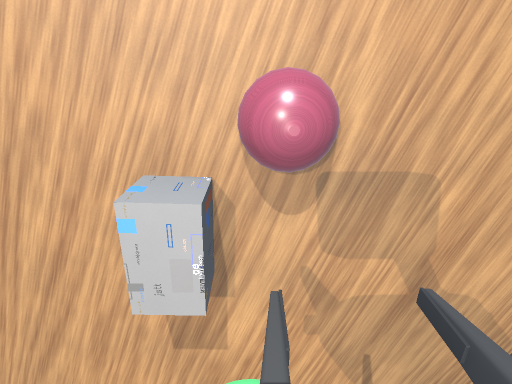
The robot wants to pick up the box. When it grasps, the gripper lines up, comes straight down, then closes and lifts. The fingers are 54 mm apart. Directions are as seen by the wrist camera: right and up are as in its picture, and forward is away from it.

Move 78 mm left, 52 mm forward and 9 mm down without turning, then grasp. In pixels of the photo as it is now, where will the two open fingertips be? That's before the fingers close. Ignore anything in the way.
[137, 279] and [231, 278]

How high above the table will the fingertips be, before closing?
11 mm

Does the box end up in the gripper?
Yes

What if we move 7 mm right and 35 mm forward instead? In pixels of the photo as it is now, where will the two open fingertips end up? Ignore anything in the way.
[289, 272] and [393, 270]

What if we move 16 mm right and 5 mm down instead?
[321, 309] and [457, 308]
